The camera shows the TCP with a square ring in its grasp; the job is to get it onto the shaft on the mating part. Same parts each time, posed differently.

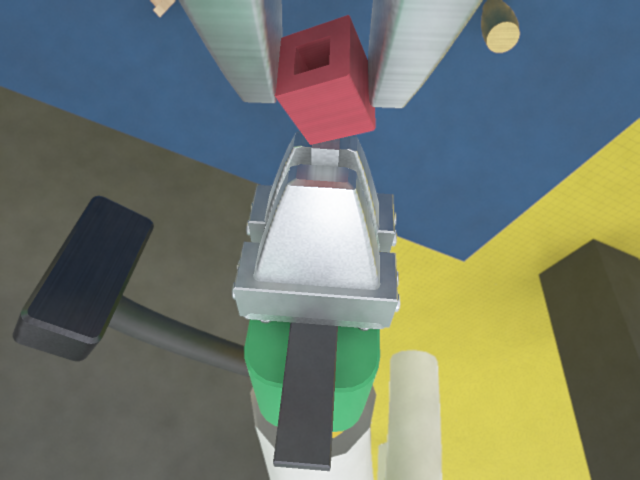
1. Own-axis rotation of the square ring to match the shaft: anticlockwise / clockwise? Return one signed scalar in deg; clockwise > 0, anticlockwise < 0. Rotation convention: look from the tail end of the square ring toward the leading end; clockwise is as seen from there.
-0.8
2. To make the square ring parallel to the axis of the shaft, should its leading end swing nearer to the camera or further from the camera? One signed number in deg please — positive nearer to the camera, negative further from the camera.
14.9
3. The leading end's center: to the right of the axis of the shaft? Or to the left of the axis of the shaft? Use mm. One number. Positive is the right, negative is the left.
3.2
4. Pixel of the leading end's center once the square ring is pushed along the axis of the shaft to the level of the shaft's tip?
(339, 140)
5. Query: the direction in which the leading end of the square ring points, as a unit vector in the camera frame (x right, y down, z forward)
[0.39, 0.38, 0.84]
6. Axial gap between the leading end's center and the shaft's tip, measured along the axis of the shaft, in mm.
8.6 mm

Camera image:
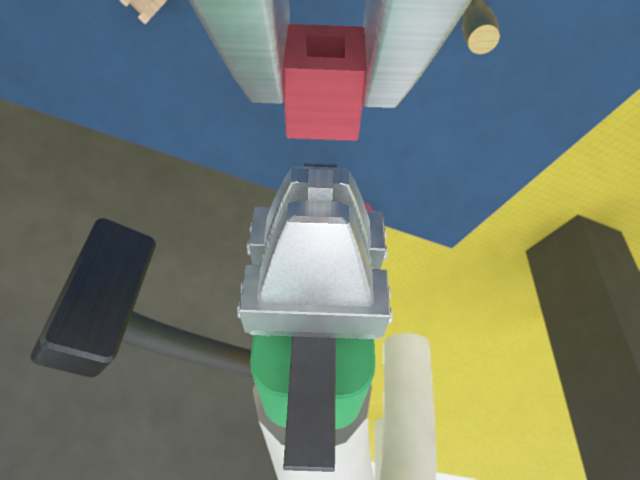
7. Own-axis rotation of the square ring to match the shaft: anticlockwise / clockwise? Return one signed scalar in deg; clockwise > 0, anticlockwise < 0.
0.0
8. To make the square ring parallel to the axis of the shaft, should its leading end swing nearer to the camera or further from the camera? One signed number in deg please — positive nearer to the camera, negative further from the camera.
0.0
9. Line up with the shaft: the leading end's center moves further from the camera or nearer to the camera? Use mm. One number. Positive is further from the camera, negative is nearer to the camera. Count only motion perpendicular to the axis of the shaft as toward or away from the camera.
0.0
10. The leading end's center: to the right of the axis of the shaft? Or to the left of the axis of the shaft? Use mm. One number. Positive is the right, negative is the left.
0.0
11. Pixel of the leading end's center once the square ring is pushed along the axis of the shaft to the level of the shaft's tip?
(320, 178)
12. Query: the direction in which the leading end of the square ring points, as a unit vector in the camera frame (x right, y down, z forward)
[-0.02, 0.57, 0.82]
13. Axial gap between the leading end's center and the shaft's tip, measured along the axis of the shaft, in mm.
19.9 mm

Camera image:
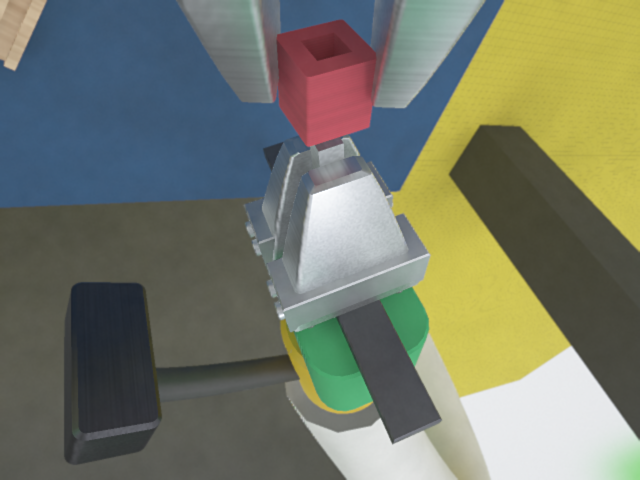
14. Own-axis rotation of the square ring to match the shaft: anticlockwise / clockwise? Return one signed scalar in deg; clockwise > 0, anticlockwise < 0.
5.2
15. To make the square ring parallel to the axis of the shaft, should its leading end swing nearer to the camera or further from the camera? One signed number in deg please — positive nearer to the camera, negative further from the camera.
-1.9
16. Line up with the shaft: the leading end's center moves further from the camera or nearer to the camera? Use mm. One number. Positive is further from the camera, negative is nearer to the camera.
1.5
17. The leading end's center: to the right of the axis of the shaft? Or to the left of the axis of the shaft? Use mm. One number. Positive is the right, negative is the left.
-0.2
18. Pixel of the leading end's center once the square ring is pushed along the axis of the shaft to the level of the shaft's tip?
(325, 143)
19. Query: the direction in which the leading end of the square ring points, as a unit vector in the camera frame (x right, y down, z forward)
[-0.02, 0.57, 0.82]
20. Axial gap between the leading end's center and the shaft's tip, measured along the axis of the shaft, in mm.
8.0 mm

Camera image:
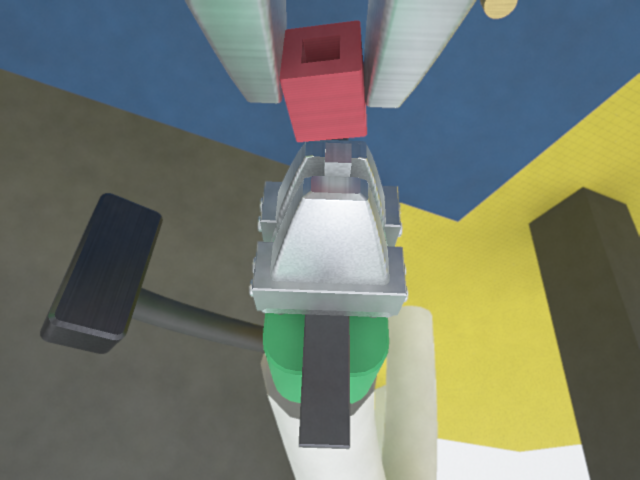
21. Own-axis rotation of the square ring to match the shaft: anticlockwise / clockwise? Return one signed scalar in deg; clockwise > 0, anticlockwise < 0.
0.0
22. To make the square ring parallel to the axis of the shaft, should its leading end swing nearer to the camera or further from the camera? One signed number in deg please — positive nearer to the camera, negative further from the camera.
0.8
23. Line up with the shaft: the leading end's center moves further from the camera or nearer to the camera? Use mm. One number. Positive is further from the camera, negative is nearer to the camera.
0.3
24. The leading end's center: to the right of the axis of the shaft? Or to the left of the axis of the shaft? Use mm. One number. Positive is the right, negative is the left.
-2.2
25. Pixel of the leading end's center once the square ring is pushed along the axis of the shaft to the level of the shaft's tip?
(329, 153)
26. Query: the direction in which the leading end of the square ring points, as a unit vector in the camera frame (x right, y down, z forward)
[0.15, 0.51, 0.85]
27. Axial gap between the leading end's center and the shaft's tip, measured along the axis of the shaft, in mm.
12.2 mm

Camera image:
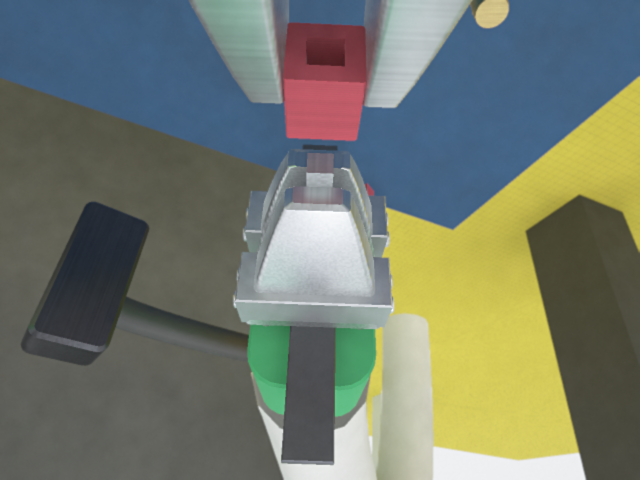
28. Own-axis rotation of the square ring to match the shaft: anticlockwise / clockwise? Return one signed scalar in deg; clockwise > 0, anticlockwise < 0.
0.3
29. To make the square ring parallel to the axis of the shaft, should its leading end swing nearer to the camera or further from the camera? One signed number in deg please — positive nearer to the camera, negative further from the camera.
6.4
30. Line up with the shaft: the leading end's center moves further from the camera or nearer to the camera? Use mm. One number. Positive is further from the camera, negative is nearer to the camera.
-3.8
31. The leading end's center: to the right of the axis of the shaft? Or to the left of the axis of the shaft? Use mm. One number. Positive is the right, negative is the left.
0.0
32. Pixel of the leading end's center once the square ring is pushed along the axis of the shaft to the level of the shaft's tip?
(320, 151)
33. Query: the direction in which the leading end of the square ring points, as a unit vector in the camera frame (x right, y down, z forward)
[-0.03, 0.43, 0.90]
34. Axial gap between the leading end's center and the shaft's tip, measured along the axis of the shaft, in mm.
12.3 mm

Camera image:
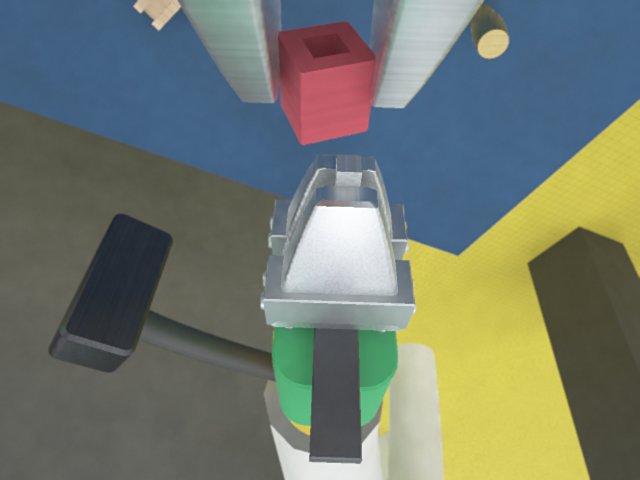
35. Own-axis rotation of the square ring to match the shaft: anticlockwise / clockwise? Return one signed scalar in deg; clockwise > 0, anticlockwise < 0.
21.6
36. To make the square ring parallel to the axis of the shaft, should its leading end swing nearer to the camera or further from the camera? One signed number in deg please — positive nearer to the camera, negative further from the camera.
0.0
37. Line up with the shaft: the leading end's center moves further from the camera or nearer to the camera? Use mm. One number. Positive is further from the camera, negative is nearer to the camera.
5.1
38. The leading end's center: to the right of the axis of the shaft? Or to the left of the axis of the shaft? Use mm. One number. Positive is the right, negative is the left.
-7.1
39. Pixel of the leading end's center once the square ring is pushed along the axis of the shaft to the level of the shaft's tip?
(321, 175)
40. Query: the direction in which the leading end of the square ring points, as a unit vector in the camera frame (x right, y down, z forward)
[-0.02, 0.60, 0.80]
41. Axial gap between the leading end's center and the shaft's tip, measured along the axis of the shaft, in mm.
17.7 mm

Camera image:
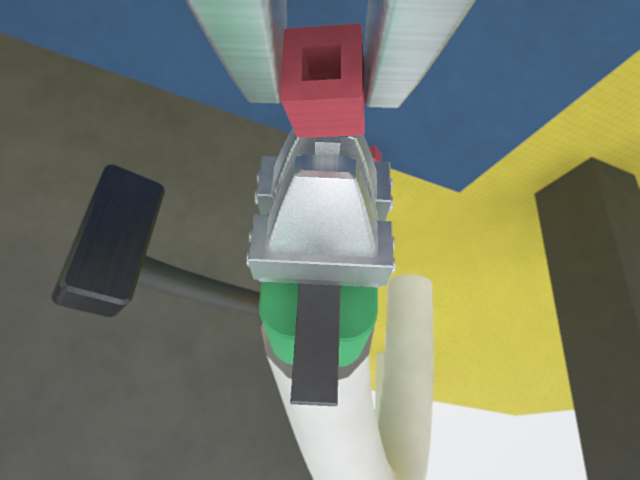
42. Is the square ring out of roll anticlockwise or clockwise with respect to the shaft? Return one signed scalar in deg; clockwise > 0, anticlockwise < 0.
-0.9
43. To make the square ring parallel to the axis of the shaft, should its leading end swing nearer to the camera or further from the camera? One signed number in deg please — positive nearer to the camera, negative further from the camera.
16.5
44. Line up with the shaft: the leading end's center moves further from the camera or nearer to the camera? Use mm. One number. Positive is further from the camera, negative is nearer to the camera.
4.3
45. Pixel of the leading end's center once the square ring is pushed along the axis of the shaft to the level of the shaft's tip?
(328, 145)
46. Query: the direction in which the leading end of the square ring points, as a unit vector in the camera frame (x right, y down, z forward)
[0.13, 0.18, 0.97]
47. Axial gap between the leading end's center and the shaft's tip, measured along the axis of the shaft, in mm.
13.9 mm

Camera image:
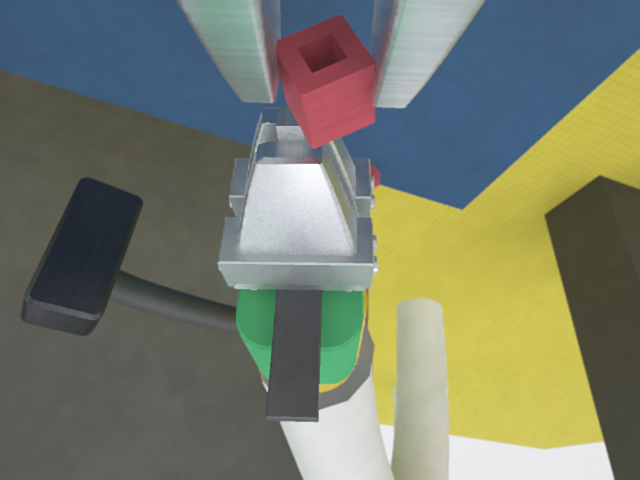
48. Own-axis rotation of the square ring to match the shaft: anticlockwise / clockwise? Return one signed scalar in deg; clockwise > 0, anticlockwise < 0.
25.3
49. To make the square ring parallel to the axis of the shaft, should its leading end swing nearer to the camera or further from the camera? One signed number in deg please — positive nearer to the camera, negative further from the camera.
6.9
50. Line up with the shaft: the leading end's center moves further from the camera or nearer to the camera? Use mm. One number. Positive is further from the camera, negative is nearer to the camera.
6.0
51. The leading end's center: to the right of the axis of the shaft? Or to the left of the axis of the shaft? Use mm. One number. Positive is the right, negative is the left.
9.3
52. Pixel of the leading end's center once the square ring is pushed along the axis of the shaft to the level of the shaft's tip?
(329, 132)
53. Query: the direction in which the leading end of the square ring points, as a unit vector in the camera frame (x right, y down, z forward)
[0.11, 0.40, 0.91]
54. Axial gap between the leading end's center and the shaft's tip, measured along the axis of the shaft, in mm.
6.1 mm
